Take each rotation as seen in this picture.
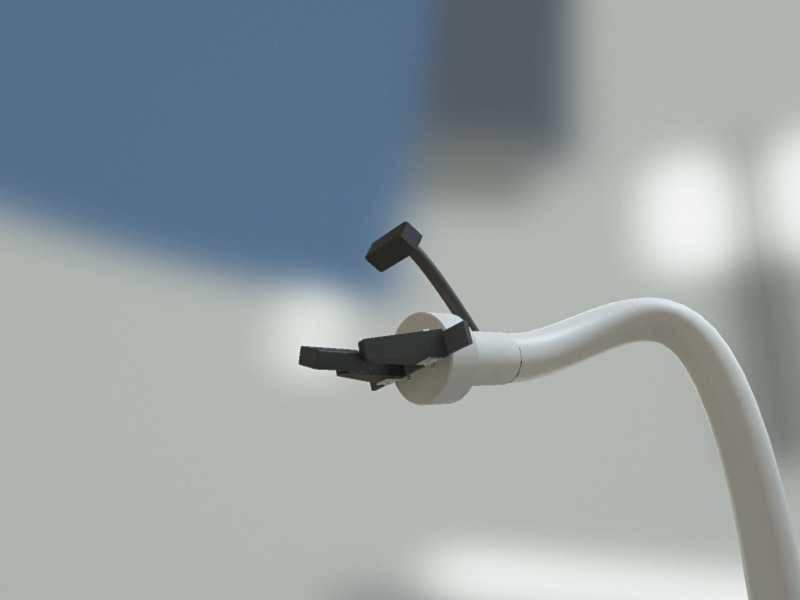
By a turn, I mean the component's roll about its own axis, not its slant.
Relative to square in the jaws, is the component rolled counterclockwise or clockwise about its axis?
clockwise
